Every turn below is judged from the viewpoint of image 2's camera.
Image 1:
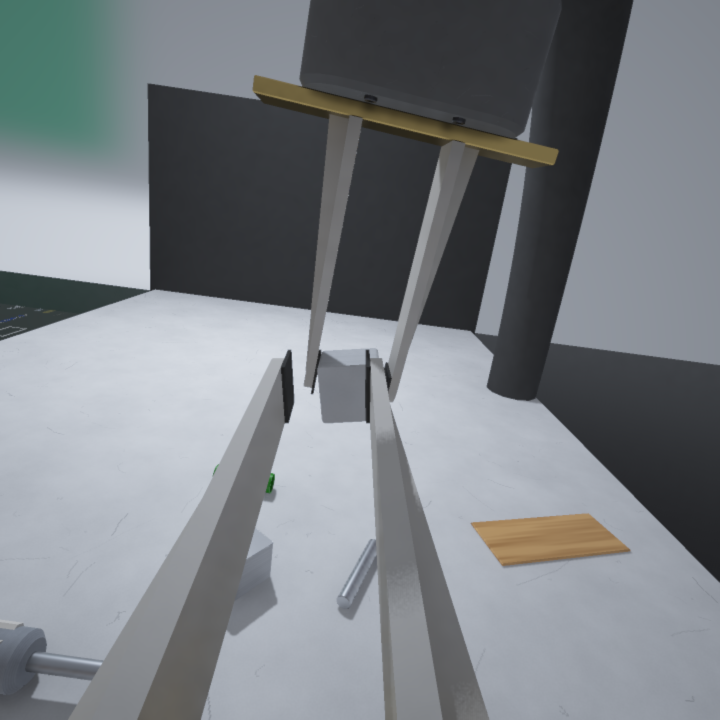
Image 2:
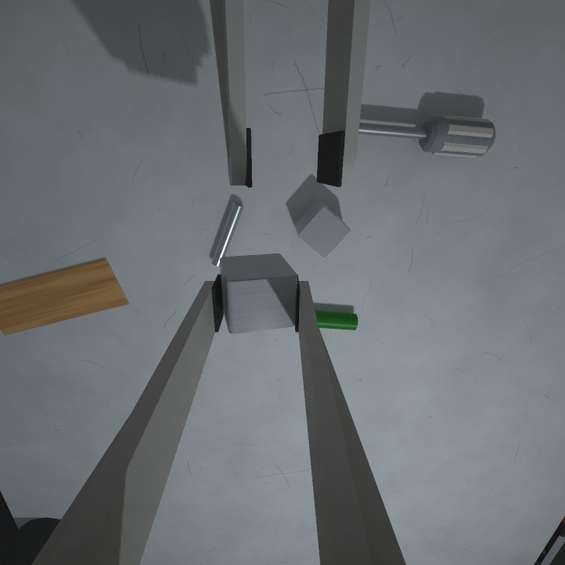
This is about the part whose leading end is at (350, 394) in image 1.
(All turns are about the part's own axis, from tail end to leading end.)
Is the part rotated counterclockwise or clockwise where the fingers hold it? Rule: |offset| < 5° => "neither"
counterclockwise
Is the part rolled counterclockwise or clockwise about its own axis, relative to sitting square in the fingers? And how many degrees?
counterclockwise, 15.1°
